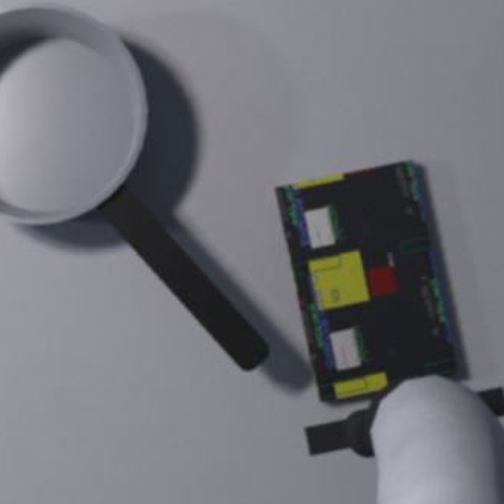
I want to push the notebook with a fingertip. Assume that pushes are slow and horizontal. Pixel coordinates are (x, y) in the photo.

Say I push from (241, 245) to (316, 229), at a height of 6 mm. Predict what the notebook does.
It slides, and turns clockwise by about 15° (seen from above).
